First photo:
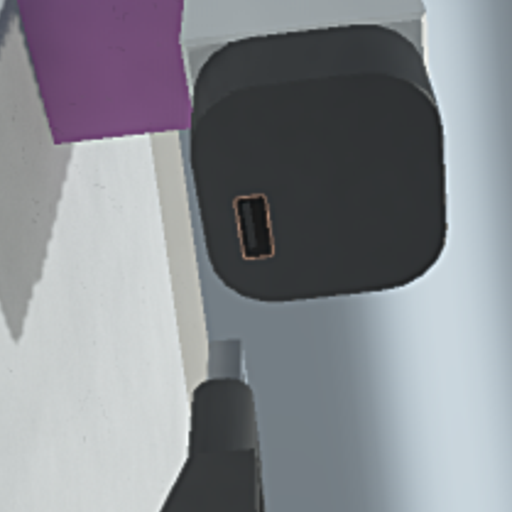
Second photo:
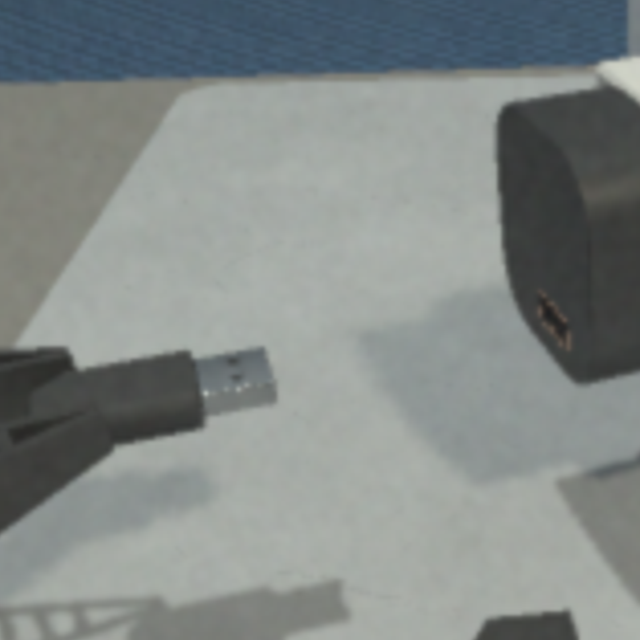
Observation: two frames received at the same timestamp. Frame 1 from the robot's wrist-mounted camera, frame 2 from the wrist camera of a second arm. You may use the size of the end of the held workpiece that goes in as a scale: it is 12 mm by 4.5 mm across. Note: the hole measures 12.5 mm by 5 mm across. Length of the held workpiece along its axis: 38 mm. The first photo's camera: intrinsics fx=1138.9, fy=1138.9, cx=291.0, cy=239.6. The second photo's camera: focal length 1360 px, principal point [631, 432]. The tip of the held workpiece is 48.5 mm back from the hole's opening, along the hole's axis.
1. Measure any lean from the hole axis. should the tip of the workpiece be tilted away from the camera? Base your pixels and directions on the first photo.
no
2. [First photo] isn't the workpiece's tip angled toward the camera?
no
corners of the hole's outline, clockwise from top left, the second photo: [540, 292], [566, 323], [567, 348], [541, 317]
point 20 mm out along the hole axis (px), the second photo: [445, 344]
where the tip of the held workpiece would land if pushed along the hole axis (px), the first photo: [231, 192]
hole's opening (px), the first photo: [254, 227]
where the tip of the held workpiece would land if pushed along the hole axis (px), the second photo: [539, 315]
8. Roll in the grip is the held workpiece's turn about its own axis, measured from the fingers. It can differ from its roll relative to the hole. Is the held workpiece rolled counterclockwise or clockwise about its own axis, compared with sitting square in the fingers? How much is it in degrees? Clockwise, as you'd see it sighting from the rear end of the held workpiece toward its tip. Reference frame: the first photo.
clockwise, 4°
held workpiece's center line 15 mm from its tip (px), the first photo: [227, 446]
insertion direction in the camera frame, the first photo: [-0.04, -0.55, 0.83]
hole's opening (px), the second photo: [554, 320]
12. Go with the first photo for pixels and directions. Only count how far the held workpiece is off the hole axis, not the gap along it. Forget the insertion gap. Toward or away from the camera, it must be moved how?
Away from the camera
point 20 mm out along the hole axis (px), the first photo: [255, 294]
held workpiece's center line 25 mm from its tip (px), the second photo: [117, 403]
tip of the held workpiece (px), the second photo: [271, 374]
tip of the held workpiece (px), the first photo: [229, 374]
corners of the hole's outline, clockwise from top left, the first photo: [235, 199], [264, 195], [272, 254], [245, 258]
